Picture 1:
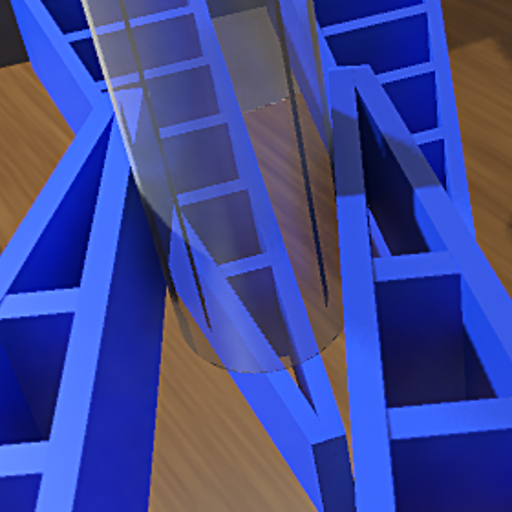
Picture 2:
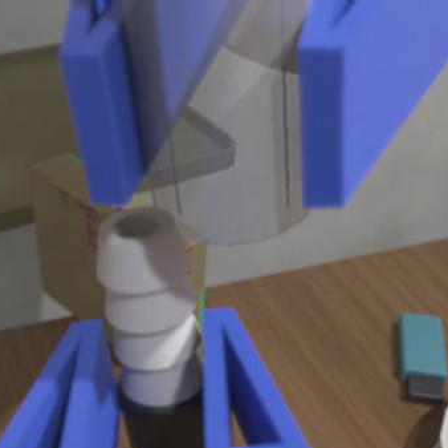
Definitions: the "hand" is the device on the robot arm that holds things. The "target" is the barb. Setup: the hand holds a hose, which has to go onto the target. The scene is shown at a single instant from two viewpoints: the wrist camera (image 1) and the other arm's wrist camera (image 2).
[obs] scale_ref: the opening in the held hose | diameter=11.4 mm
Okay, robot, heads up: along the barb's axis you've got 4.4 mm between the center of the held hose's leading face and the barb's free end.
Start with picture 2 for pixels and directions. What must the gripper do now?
Move the hose 10.5 mm left and 5.7 mm away from the camera. Then push it straight on.
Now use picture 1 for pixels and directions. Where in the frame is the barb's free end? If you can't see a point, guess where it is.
(399, 340)
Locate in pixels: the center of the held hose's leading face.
(266, 301)
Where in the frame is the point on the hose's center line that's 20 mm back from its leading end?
(230, 137)
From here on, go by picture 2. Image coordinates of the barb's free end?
(137, 226)
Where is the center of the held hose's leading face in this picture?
(233, 203)
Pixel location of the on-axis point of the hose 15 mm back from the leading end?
(221, 59)
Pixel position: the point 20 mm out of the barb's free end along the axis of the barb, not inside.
(105, 46)
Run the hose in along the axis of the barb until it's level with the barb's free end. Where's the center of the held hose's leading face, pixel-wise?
(236, 240)
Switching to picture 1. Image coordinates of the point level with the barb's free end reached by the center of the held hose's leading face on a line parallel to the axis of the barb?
(272, 332)
